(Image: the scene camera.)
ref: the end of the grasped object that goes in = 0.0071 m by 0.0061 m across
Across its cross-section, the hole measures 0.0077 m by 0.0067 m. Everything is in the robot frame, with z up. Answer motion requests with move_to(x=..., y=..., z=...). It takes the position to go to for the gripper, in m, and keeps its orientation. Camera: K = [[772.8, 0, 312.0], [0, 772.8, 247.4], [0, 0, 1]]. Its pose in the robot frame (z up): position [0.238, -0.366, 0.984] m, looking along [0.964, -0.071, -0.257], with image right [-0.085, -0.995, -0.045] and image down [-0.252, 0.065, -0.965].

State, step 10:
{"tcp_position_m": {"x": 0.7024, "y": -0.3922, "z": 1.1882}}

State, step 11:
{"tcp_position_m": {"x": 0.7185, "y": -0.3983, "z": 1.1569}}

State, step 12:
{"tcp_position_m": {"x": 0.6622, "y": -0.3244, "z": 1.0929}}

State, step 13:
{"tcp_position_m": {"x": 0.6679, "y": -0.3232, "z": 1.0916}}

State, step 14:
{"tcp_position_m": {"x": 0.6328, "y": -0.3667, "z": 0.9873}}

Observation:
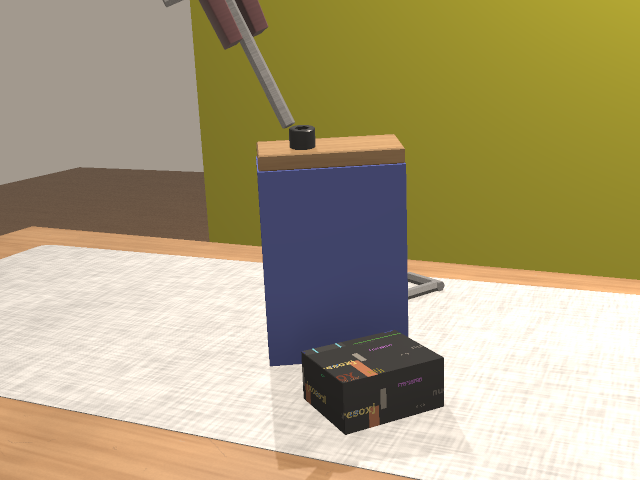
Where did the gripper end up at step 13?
{"x": 0.6679, "y": -0.3232, "z": 1.0916}
